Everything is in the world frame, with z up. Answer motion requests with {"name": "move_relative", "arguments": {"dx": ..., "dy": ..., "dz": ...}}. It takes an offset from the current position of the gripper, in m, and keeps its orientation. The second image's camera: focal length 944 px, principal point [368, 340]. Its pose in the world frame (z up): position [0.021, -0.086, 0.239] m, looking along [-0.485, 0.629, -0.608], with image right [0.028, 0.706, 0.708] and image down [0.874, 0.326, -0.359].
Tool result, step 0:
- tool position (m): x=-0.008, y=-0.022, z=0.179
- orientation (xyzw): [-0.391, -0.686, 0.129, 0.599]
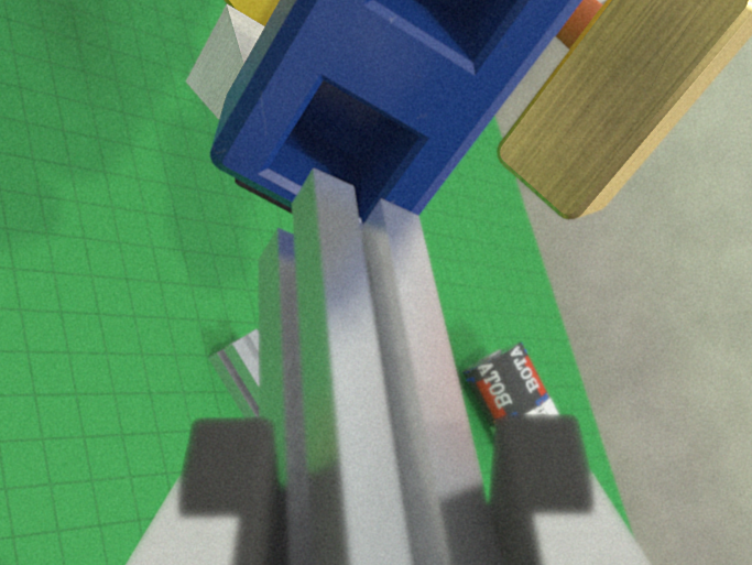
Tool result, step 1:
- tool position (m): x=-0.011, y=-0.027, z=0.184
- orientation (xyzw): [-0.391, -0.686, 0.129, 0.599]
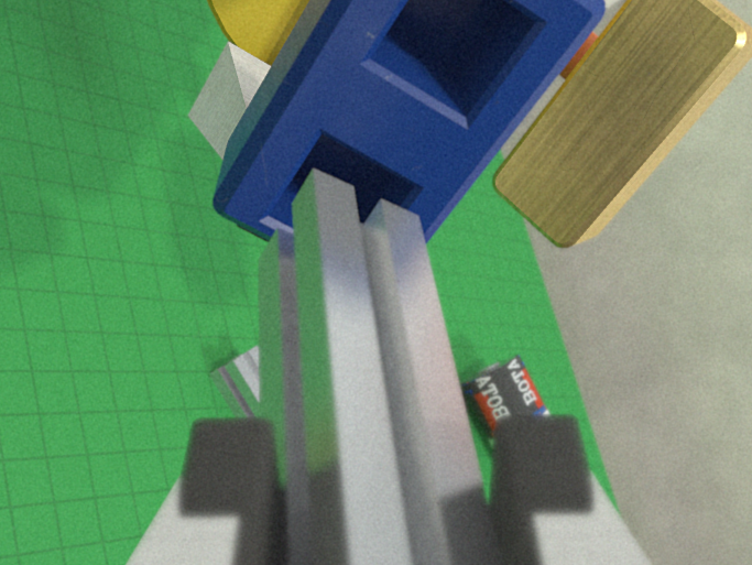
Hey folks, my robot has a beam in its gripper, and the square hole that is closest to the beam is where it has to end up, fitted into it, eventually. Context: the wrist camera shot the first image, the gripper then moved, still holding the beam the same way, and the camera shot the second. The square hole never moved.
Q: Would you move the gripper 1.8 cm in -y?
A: {"name": "move_relative", "arguments": {"dx": 0.000, "dy": -0.018, "dz": 0.000}}
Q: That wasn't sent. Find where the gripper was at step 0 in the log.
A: x=-0.008, y=-0.022, z=0.179
